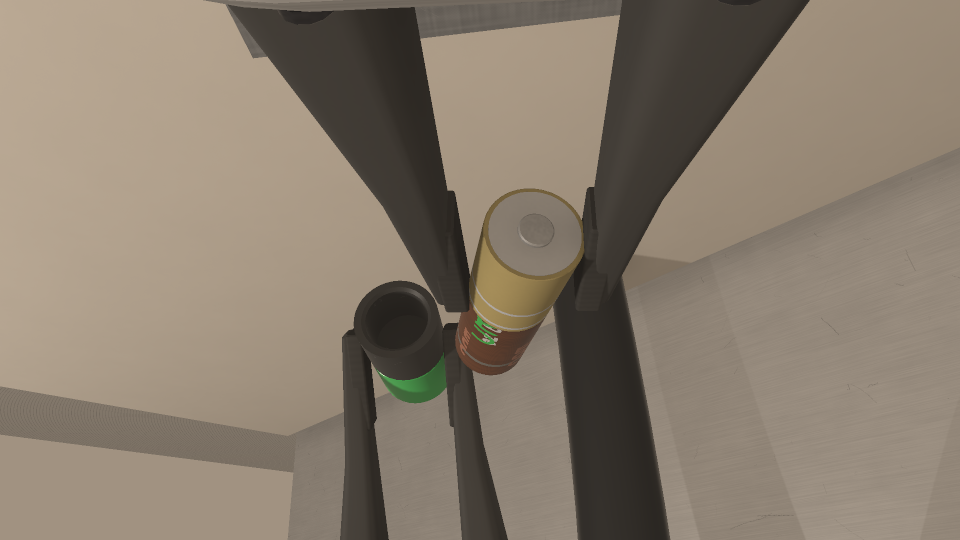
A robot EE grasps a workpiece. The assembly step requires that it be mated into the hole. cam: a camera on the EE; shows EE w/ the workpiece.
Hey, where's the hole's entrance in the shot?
(395, 318)

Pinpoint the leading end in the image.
(489, 341)

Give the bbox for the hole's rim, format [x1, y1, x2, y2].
[364, 290, 427, 347]

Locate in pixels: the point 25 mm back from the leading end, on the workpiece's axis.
(501, 312)

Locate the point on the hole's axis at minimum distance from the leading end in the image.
(386, 296)

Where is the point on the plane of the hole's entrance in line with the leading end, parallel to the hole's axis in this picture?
(492, 360)

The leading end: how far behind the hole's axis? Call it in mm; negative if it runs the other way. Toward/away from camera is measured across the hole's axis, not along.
-25.2

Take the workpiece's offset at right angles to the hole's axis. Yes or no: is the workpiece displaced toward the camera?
Yes

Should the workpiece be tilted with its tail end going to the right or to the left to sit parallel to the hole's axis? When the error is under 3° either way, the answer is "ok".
Left

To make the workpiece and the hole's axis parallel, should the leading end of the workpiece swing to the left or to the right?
Right

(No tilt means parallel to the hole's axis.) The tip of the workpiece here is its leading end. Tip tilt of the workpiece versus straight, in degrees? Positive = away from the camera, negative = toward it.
+8°

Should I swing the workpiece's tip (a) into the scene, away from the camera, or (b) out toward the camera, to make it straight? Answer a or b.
b

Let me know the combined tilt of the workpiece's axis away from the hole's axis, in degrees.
12
